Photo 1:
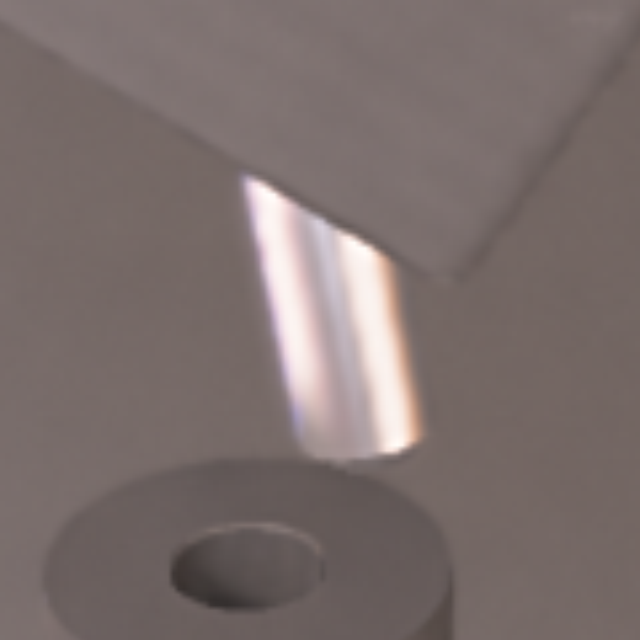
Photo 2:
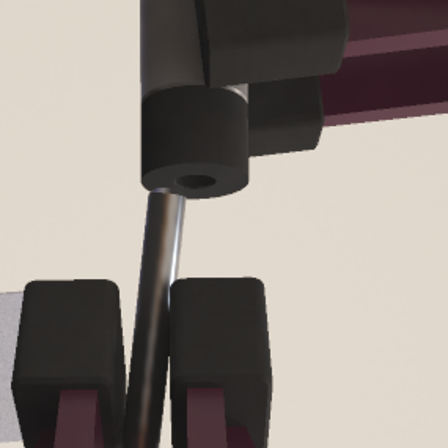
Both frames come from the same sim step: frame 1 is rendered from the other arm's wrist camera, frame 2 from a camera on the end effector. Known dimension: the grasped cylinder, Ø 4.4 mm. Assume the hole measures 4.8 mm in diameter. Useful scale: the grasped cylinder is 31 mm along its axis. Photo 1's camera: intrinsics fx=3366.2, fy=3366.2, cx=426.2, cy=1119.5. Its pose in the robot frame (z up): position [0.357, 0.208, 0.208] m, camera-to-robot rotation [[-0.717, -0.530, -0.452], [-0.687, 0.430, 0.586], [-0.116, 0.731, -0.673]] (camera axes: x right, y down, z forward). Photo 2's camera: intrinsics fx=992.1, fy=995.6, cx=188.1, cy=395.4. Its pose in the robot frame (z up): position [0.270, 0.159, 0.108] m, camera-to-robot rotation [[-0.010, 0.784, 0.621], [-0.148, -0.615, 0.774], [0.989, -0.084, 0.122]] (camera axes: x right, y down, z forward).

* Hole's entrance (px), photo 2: [195, 182]
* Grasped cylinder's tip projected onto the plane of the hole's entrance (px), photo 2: [167, 171]
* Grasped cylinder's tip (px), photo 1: [371, 450]
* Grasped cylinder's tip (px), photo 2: [168, 189]
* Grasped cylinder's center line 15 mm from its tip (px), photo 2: [154, 320]
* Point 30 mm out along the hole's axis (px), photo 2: [198, 434]

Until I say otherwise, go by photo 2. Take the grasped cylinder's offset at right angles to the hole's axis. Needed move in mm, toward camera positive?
-3.9 mm

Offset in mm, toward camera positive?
3.9 mm

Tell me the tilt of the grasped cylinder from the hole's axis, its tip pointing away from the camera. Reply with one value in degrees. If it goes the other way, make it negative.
-10

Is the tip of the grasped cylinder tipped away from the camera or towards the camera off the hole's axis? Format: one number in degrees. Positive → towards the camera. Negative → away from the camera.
10
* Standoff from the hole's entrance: 2.2 mm
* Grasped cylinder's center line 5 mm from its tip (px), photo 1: [342, 300]

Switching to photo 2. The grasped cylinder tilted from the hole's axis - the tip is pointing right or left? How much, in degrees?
7 degrees right
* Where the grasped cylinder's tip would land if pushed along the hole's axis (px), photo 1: [373, 510]
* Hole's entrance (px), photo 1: [247, 565]
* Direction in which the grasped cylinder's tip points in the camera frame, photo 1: [0.17, 0.80, 0.57]

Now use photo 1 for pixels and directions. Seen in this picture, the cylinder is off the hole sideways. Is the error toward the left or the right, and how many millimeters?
Toward the right, 4.0 mm

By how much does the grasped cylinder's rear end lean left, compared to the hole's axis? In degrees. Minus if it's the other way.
9

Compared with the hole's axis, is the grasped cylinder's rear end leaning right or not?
No
